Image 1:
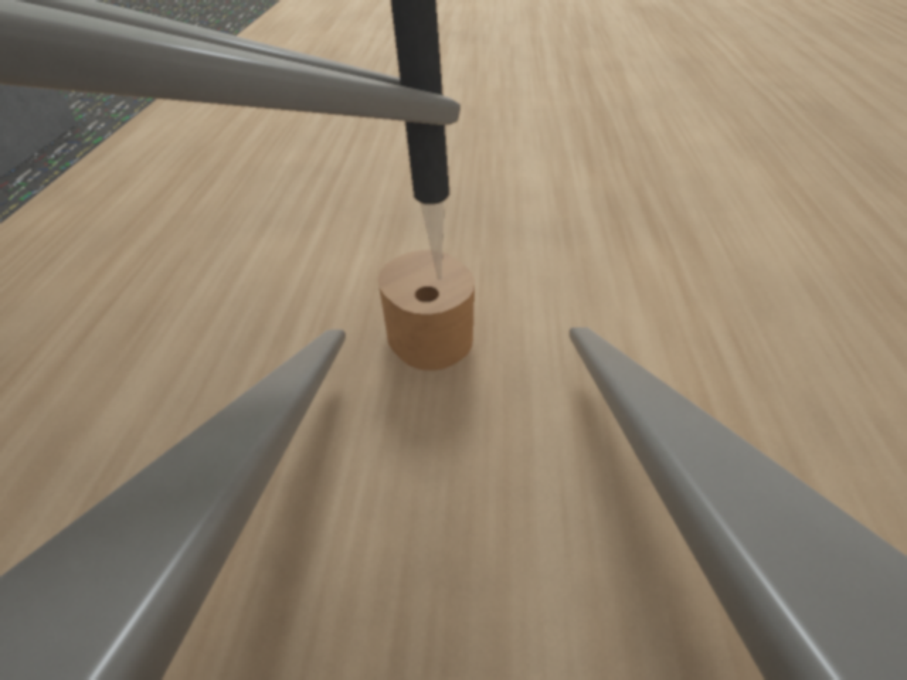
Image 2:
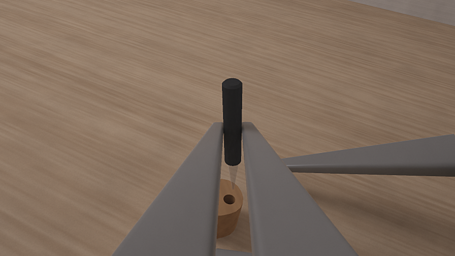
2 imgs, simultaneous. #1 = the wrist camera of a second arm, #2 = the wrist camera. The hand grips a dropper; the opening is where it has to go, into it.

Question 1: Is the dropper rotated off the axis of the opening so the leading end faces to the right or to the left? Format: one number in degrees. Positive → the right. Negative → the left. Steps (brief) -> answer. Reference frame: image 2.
Leading end at (233, 188)
50 mm back along its center line: (232, 117)
If it were straight, that would be at (249, 118)
The difference has a component of 16.8 px to the left
At about 2.17 px/mm, that's 16.8 / 2.17 = 7.7 mm
Its top leans asin(7.7 / 50) = 9° that way, so its leading end points to the right
So: 9
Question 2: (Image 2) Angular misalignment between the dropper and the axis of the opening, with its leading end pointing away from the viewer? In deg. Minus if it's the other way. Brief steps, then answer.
If it were straight, the dropper would be seen about 41° from end-on
It's seen about 40° from end-on
Its top leans 41 - 40 = 1° toward the viewer, so its leading end points away from the viewer
So: 1
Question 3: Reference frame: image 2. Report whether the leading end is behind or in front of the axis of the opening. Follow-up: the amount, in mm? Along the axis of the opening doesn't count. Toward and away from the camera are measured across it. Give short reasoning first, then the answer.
Image 2: leading end at (233, 188), opening at (229, 199)
Image 1: leading end at (439, 278), opening at (426, 294)
Let g be the gap along the axis, d the offset away from image 2's camera, and s the offset to the right in image 2
s ≈ 0.7 mm
In image 2 it looks 6.3 mm out along the axis: 0.62 g + 0.78 d = 6.3
In image 1 it looks 3.7 mm across the axis (right is positive): 1.0 d + 0.06 s = 3.7
Solving: g = 5.6 mm, d = 3.7 mm
So: behind, 3.7 mm
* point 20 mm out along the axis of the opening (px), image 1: (422, 232)
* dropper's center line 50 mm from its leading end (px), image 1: (419, 64)
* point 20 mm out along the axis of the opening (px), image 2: (234, 175)
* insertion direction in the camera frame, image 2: [-0.14, 0.77, 0.62]
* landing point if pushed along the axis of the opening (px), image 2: (231, 194)
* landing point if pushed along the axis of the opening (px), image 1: (440, 294)
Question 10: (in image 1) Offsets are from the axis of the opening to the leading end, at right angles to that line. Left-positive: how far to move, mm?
3.7 mm
